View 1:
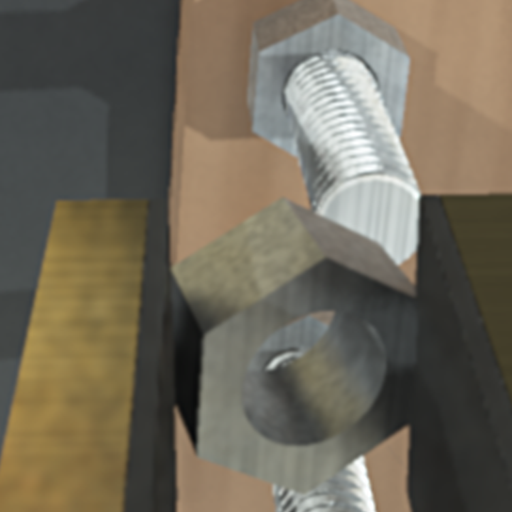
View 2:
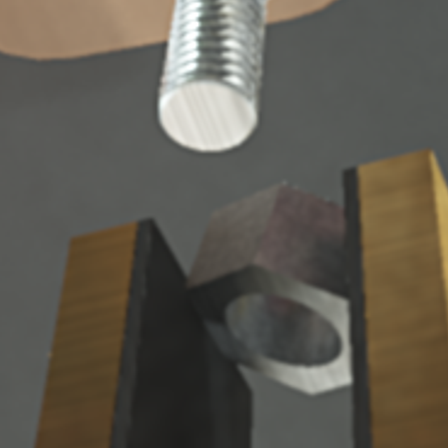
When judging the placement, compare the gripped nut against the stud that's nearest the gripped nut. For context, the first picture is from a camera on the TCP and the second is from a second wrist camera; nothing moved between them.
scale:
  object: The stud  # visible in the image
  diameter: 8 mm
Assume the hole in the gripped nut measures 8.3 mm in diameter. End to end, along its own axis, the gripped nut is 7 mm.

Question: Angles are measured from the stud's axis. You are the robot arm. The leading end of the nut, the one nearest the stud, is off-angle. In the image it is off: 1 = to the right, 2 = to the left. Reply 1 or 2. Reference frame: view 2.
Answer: 1
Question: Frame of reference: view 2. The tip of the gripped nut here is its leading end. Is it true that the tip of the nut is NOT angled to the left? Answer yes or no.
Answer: yes
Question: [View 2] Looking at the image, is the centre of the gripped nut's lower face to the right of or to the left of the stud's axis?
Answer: Right
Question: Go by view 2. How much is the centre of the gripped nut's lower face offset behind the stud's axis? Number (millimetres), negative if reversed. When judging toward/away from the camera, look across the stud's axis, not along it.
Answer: -0.9
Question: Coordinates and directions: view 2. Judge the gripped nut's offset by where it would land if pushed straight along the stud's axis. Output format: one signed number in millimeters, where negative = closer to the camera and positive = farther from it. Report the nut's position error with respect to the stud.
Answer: -0.9
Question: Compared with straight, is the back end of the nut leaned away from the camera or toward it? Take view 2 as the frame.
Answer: Away from the camera
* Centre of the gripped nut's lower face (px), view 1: (271, 308)
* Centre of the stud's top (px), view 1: (372, 226)
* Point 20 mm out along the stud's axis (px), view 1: (436, 427)
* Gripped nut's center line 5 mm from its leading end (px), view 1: (302, 359)
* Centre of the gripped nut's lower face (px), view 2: (310, 246)
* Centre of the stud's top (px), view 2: (207, 118)
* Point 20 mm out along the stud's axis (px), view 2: (179, 336)
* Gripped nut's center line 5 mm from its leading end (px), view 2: (291, 308)
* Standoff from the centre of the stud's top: 12.5 mm
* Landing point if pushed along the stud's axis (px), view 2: (314, 118)
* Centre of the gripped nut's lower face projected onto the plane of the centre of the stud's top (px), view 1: (254, 197)
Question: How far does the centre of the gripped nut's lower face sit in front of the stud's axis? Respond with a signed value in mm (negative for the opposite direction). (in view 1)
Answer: 4.3
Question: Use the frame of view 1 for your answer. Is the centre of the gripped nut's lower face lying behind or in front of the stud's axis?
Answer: In front
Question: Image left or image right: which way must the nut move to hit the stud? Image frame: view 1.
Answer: Image right
